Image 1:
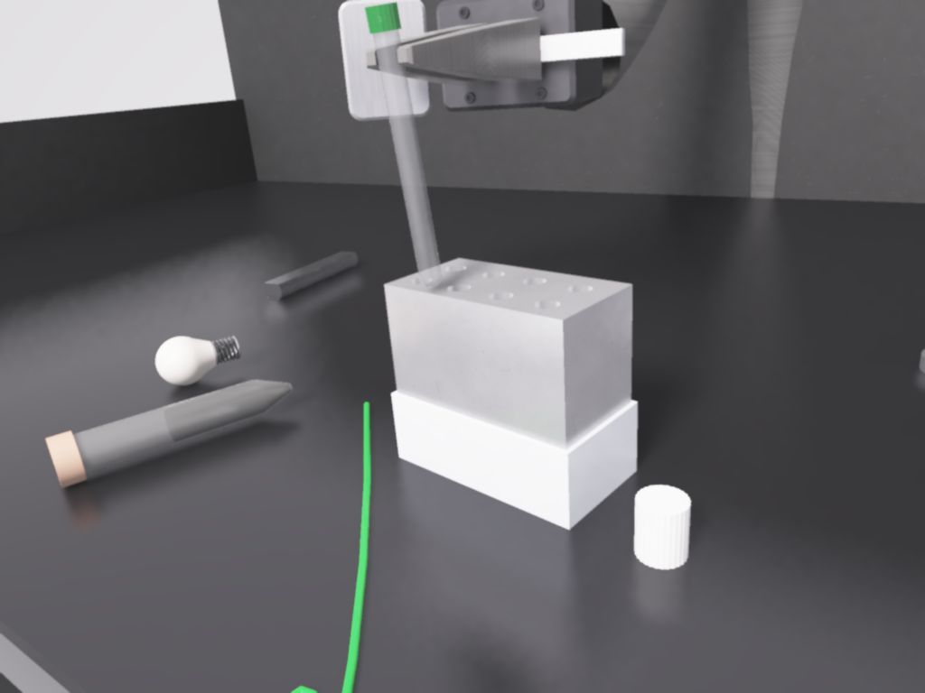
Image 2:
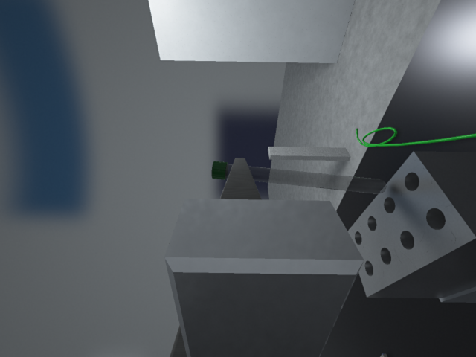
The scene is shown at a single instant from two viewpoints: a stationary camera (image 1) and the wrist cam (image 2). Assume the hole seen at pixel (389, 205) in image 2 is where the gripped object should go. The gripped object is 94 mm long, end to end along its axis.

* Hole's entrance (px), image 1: [458, 287]
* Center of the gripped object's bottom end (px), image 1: [432, 286]
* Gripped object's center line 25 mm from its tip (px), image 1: [420, 220]
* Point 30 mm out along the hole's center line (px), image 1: [452, 206]
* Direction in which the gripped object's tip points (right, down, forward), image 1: [0.15, 0.89, 0.44]
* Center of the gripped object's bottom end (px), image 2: [385, 187]
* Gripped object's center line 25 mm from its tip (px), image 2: [337, 182]
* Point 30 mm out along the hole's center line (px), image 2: [333, 204]
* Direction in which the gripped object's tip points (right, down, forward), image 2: [0.99, 0.10, -0.07]
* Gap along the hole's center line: 2 mm
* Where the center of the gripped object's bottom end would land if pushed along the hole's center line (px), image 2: [388, 187]
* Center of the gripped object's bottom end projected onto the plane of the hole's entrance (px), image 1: [433, 291]
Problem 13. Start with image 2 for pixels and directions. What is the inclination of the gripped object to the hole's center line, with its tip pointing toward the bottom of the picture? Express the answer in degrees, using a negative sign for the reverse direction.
5
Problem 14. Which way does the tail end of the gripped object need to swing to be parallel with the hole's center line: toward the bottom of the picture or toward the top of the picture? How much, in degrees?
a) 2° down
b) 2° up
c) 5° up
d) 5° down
d
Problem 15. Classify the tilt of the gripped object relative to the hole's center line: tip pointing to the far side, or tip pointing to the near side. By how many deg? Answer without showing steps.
Near side, 4°
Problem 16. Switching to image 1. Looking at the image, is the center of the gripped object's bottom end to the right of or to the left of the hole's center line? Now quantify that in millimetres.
Left, 9 mm
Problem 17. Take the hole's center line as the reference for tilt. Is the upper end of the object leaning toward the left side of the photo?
Yes
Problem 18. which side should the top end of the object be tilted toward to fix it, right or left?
right
